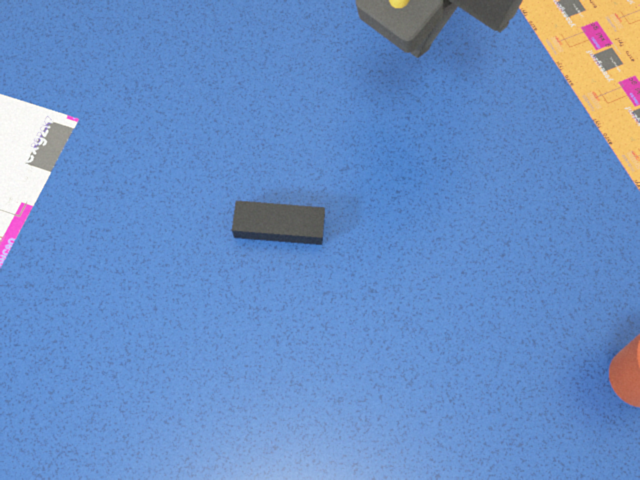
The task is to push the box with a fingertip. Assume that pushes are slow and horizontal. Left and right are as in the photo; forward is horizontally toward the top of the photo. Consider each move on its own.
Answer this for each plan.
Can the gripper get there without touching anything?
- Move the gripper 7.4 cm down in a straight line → Yes.
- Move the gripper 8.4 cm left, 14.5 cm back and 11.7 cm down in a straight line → No.
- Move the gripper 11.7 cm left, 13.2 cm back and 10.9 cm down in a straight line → No.
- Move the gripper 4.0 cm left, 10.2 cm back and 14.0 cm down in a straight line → No.
